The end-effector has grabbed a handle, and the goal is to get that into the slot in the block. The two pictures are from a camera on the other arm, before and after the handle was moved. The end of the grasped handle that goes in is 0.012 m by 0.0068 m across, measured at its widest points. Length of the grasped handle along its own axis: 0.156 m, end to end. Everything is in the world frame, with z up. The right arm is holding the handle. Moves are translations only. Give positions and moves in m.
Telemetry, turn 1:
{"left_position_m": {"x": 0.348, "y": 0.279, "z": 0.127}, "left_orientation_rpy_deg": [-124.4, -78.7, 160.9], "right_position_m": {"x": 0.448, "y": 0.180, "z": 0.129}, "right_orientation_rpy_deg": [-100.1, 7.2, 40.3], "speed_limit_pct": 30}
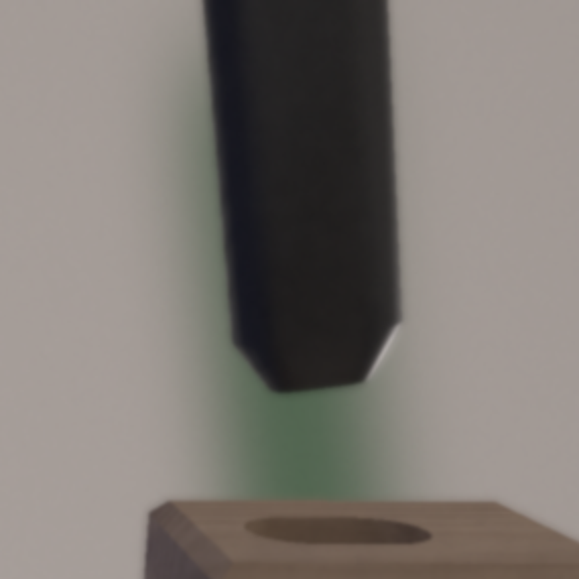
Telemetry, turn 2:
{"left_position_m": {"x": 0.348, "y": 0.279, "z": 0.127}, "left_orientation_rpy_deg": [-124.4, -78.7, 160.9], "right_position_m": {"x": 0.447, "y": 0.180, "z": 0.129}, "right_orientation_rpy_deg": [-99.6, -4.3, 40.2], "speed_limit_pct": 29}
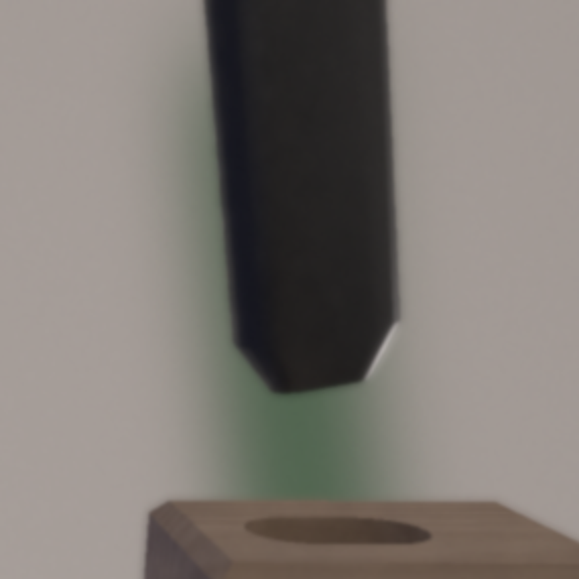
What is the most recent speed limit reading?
29%
